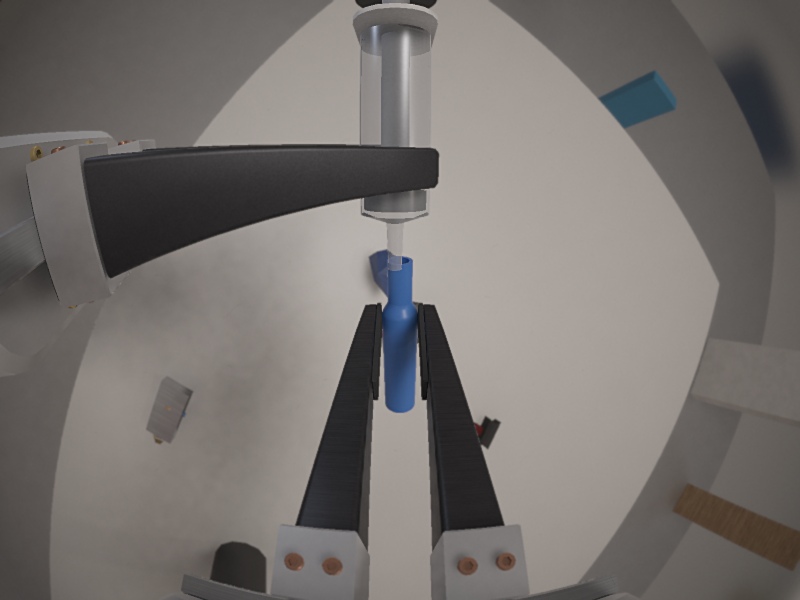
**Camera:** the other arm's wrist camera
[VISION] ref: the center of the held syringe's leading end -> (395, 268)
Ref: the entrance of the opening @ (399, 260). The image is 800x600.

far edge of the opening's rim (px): (399, 257)
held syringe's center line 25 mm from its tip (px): (395, 195)
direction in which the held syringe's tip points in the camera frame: [0.00, 0.93, 0.37]
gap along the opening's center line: 2.4 mm
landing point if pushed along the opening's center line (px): (395, 275)
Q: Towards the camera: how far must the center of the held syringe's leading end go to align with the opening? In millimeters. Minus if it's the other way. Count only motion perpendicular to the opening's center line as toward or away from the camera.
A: -14.3
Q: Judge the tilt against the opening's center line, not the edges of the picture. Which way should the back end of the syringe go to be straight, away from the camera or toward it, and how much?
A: Toward the camera, 6 degrees.
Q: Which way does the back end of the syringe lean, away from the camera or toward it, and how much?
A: Away from the camera, 6 degrees.
